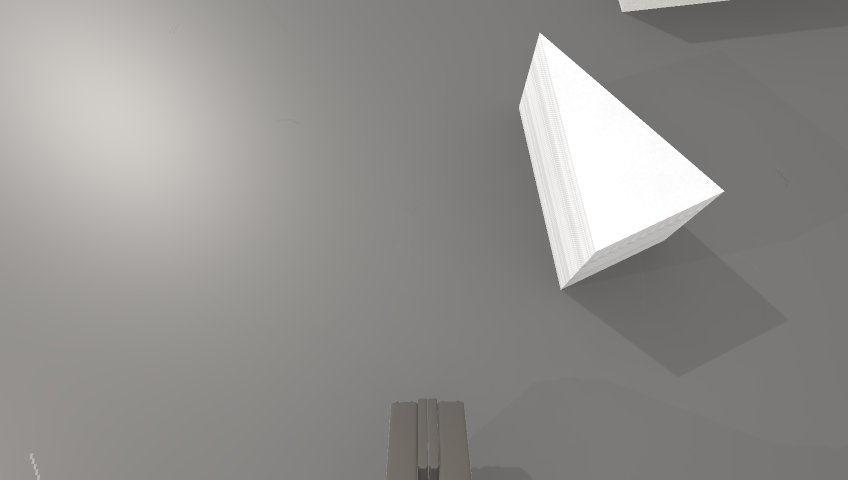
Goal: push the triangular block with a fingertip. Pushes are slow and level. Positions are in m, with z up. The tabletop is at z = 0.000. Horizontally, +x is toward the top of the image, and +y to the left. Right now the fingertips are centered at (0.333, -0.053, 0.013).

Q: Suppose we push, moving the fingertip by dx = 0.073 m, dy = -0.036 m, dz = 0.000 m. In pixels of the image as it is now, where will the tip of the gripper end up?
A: (563, 140)

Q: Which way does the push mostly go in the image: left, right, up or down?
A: up

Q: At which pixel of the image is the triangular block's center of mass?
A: (596, 184)

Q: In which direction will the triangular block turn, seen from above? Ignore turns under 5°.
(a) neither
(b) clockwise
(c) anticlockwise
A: b
